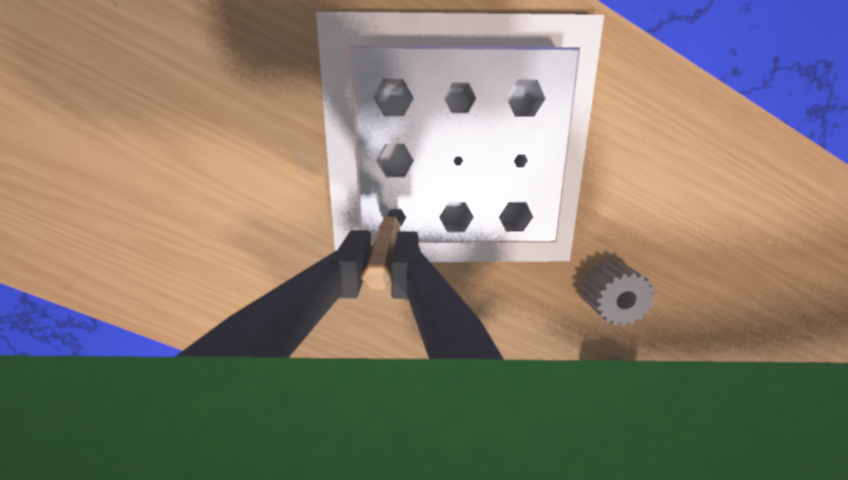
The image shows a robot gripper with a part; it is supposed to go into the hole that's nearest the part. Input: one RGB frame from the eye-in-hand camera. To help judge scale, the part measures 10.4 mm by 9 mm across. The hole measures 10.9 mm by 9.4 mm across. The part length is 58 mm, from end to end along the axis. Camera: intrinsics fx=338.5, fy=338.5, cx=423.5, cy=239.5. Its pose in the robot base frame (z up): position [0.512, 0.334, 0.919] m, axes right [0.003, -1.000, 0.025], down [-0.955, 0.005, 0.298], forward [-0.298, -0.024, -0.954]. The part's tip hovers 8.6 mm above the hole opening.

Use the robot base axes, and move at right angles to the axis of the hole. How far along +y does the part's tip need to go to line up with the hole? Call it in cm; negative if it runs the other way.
-0.27

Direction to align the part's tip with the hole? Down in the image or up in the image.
up

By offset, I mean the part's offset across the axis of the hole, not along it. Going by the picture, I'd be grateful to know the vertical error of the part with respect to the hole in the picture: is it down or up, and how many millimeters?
Down, 1.9 mm

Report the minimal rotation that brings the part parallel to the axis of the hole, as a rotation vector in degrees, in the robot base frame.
[0, 3, 0]

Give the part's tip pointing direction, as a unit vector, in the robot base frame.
[0.04, -0.01, -1.00]

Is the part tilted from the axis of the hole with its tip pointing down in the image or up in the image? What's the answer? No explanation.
up

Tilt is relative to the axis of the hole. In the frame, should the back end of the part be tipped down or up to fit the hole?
up

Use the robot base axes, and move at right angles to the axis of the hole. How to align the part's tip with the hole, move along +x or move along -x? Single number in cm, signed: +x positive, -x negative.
+0.19

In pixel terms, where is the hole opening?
(396, 217)

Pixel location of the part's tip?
(389, 225)

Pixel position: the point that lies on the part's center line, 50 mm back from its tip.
(378, 268)

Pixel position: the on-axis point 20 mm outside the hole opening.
(394, 227)

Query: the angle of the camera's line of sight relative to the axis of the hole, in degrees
14°

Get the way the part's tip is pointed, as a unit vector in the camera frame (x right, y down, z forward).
[-0.02, -0.34, 0.94]

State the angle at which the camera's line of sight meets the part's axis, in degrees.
18°

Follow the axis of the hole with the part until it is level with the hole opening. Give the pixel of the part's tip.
(391, 221)

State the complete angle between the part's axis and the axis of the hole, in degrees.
3°
